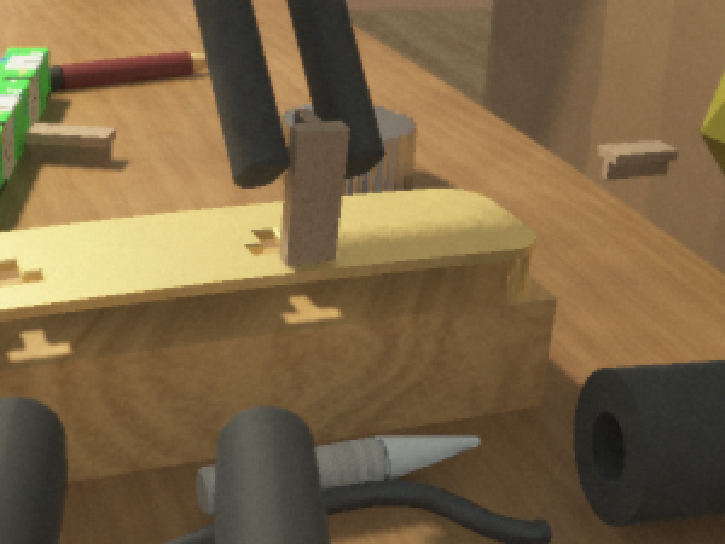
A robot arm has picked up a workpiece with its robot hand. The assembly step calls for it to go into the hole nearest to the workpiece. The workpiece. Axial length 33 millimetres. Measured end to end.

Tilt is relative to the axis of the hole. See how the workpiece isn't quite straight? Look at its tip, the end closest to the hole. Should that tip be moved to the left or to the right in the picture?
Right

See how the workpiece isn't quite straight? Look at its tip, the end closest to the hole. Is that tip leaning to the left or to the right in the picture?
Left

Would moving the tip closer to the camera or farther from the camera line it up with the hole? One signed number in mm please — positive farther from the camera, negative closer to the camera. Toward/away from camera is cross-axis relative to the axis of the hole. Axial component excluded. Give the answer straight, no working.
+7

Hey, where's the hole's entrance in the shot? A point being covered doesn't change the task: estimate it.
(273, 240)

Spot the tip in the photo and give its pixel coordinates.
(300, 251)

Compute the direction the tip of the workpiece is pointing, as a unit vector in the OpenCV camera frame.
[-0.05, 0.78, 0.62]

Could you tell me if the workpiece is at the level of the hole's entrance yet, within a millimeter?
yes

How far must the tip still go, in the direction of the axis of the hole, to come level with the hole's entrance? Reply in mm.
1 mm

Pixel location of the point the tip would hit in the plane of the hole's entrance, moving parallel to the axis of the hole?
(300, 253)

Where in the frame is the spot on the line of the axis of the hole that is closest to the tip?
(273, 237)

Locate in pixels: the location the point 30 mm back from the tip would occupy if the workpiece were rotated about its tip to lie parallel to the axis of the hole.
(306, 125)
